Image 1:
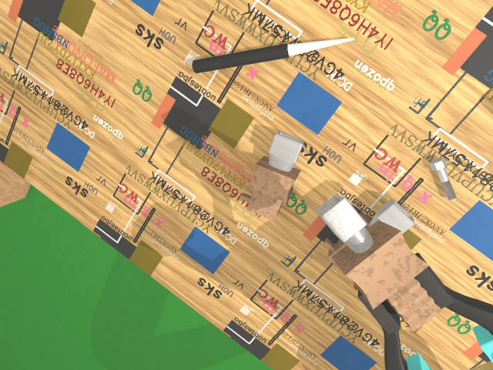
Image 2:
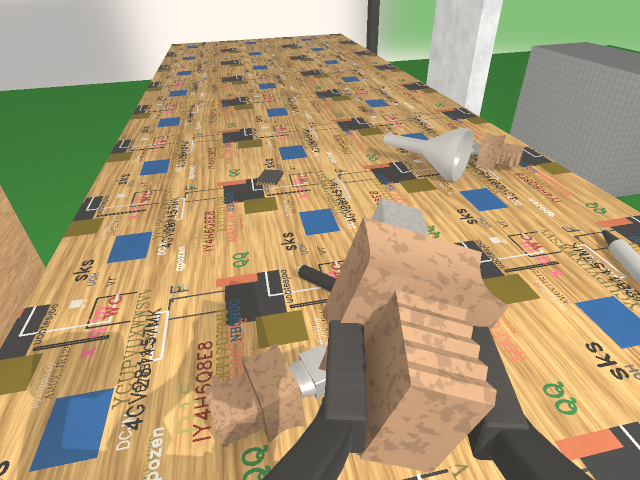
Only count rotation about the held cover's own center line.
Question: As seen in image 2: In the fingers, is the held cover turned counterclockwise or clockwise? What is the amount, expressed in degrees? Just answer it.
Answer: 18° clockwise
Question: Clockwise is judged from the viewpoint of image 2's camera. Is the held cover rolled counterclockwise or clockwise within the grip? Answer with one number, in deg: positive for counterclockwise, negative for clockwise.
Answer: -18
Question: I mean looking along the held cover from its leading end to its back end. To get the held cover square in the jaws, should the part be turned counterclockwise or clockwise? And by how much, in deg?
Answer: 18° clockwise
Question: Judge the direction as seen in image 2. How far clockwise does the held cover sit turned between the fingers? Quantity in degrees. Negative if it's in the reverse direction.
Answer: +18
